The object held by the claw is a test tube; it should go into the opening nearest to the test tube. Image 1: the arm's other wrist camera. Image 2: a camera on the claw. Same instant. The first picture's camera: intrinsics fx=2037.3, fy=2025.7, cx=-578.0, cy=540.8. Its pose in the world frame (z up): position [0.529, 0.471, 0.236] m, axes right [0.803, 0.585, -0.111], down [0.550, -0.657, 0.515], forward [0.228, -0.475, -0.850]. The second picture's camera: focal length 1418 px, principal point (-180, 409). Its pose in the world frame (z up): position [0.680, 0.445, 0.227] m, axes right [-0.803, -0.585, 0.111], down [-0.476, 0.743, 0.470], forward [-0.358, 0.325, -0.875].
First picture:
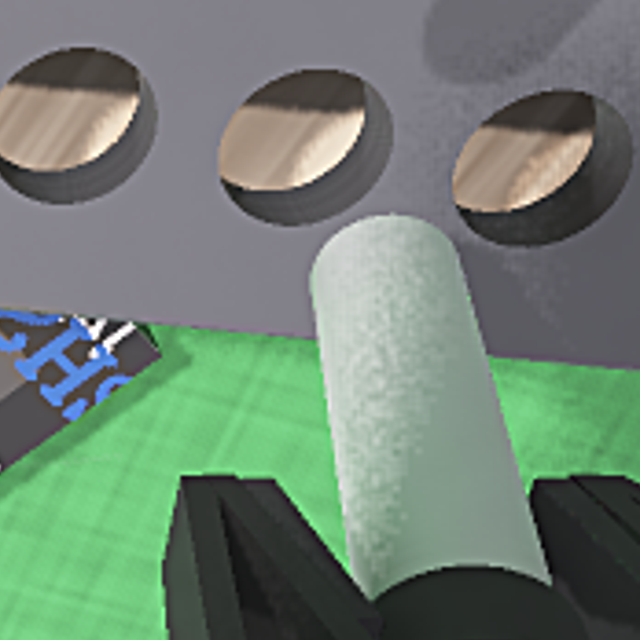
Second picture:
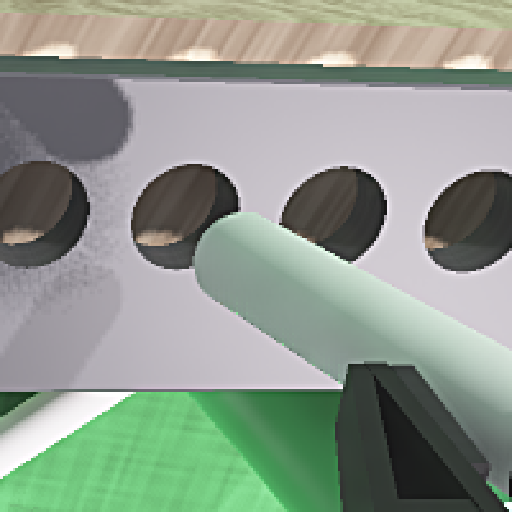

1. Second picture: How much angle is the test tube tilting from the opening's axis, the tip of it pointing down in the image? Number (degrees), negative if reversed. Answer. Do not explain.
+2
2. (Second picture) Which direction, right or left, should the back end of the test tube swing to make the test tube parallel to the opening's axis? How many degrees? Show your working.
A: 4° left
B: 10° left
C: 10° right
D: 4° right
Tip at (230, 253)
30 mm back along its center line: (428, 372)
If it were straight, that would be at (365, 392)
The difference has a component of 62.8 px right
At about 11.74 px/mm, that's 62.8 / 11.74 = 5.3 mm
Its back end leans asin(5.3 / 30) = 10° that way, so its tip points left
=> B
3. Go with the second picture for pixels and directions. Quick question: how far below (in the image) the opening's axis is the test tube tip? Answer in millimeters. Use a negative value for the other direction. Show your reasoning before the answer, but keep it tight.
Tip at (230, 253), opening at (185, 217)
Gap along the axis ≈ 17.0 mm
Pushed straight in, it lands at (174, 196)
Its miss has a component of 22.1 px up in the image
Scale that way ≈ 8.63 px/mm
Offset = 22.1 / 8.63 = 2.6 mm
=> -2.6
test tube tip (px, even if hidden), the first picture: (383, 271)
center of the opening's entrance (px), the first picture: (305, 148)
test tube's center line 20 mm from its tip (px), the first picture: (412, 410)
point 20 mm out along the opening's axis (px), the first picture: (382, 253)
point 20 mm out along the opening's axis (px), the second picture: (253, 288)
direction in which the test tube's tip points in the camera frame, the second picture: [-0.29, -0.42, 0.86]
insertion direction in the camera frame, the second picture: [-0.11, -0.47, 0.88]
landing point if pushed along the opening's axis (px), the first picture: (318, 181)
